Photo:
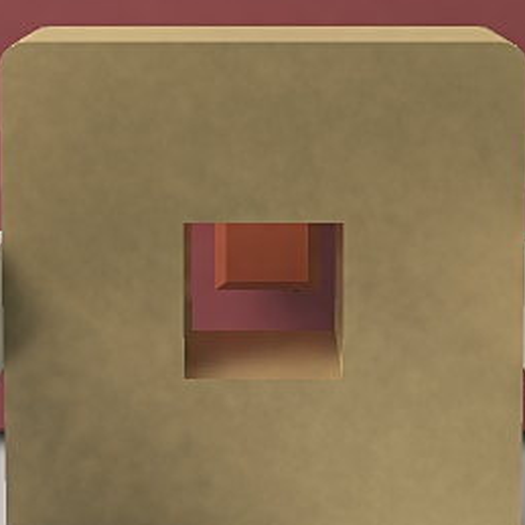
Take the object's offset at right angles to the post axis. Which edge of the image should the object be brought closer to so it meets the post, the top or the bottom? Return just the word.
bottom

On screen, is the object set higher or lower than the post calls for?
higher

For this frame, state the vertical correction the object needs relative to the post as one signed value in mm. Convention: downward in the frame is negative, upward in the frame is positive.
-1.0 mm
